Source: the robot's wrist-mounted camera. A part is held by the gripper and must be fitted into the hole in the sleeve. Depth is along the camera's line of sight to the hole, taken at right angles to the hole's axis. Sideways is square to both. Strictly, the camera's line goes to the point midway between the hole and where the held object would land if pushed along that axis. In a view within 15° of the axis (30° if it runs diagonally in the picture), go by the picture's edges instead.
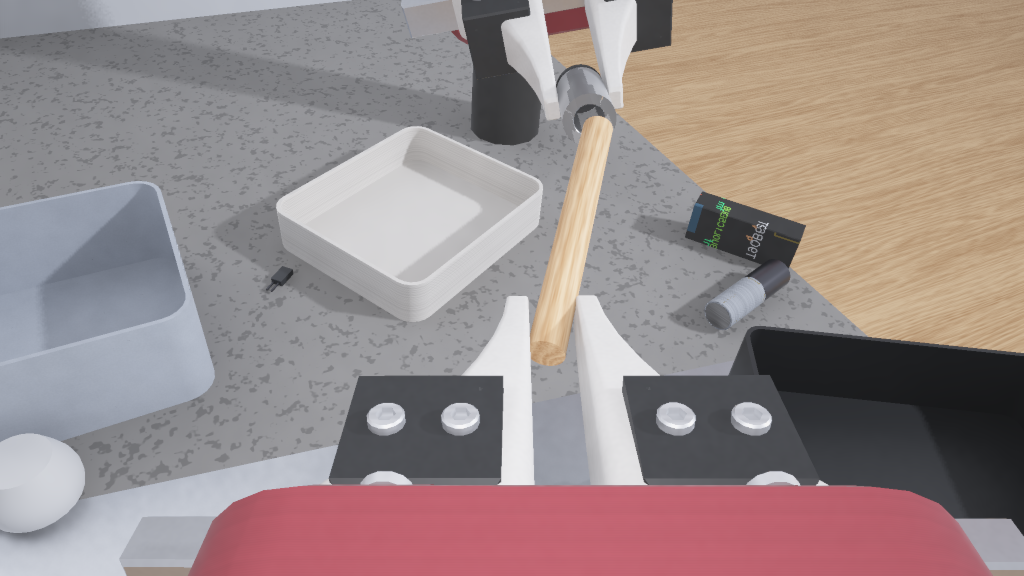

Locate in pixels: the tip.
[597, 128]
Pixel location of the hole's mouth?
[589, 120]
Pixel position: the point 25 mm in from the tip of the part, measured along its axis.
[578, 213]
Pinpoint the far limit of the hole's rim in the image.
[594, 134]
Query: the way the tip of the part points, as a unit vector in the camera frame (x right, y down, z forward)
[0.22, -0.72, 0.65]
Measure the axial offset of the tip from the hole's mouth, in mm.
15.4
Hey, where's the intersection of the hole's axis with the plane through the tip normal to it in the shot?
[597, 144]
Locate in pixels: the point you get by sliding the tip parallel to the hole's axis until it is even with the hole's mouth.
[589, 105]
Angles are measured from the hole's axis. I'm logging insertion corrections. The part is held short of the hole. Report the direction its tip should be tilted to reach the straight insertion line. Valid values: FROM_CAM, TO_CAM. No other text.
FROM_CAM
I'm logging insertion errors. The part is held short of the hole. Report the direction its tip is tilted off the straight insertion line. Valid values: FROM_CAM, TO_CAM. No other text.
TO_CAM
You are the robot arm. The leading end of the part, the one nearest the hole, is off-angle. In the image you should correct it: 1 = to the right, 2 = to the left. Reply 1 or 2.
2
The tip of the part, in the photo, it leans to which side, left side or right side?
right
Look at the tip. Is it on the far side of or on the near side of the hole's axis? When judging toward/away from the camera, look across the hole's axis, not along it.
Near side
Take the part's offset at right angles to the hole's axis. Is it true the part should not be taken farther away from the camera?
No
